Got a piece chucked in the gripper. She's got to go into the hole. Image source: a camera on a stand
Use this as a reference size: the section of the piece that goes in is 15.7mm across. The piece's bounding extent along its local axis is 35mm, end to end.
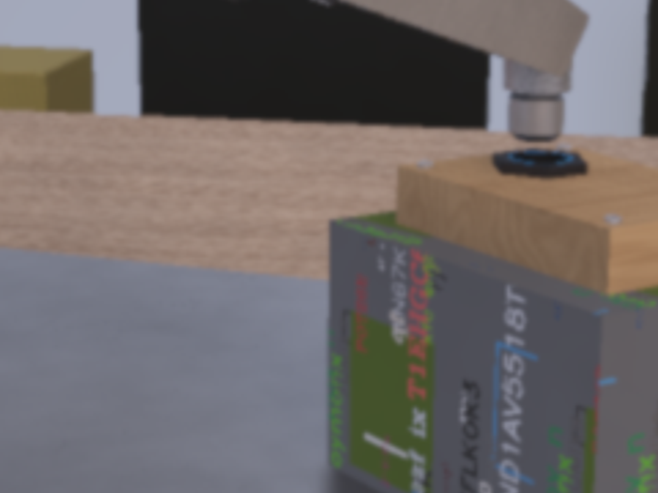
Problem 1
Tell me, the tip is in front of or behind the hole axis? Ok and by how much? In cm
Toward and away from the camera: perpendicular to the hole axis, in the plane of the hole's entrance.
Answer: Hard to tell from this view: somewhere between 1.30 cm in front and 0.30 cm behind. I'd look again from closer, or from another side.

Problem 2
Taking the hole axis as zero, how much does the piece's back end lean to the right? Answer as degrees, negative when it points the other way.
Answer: 0

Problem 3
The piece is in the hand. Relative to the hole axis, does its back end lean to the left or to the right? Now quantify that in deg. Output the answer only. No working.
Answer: 0 degrees

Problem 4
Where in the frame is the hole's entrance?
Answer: (540, 157)

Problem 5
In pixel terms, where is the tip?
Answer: (535, 138)

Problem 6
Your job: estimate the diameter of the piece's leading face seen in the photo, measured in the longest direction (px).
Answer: 40

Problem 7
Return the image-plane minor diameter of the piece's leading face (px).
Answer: 7

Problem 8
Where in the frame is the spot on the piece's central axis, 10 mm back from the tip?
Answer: (536, 103)

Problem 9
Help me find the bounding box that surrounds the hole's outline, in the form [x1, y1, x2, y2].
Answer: [511, 151, 569, 162]

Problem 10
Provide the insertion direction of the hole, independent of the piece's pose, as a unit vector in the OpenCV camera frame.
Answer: [-0.03, 0.95, 0.30]

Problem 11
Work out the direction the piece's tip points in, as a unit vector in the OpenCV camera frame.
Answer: [-0.03, 0.95, 0.30]

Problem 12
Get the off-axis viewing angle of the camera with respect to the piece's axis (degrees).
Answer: 80

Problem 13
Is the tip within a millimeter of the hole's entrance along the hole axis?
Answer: No

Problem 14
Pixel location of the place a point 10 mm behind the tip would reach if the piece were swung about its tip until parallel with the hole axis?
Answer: (536, 103)

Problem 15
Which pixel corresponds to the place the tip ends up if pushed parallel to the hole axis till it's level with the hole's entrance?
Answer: (534, 156)

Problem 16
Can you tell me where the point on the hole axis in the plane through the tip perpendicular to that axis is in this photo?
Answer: (540, 139)

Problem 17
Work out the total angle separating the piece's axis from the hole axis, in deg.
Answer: 0
